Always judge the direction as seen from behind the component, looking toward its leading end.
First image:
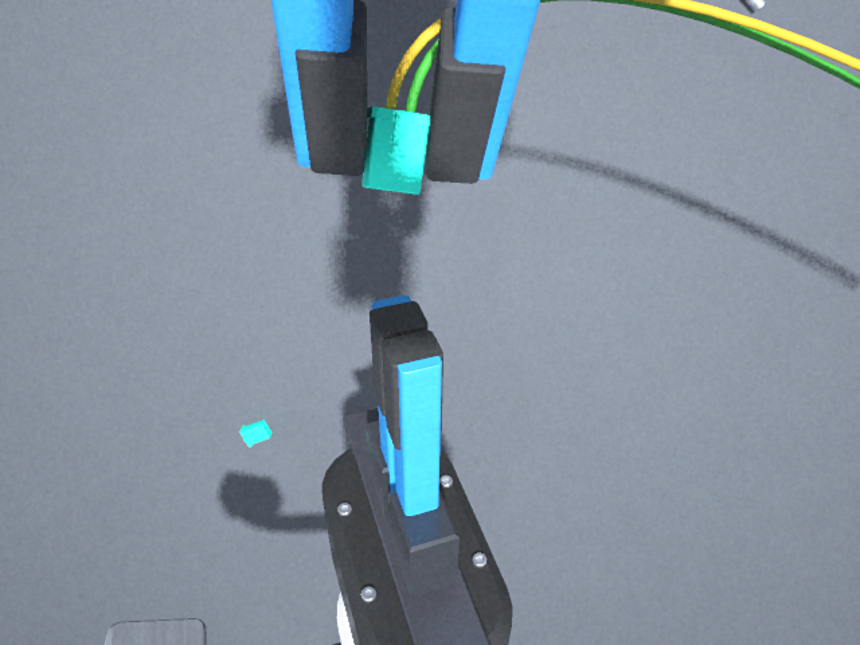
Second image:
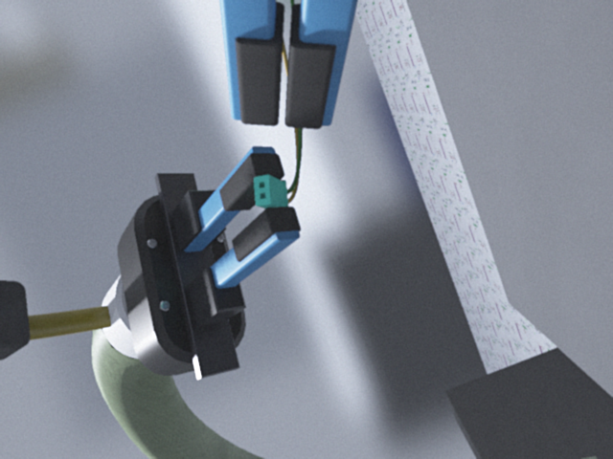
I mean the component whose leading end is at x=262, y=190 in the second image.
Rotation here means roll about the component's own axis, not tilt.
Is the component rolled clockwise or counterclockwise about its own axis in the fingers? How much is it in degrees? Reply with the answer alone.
13 deg counterclockwise
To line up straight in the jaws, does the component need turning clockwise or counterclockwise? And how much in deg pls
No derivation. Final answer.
13 deg clockwise
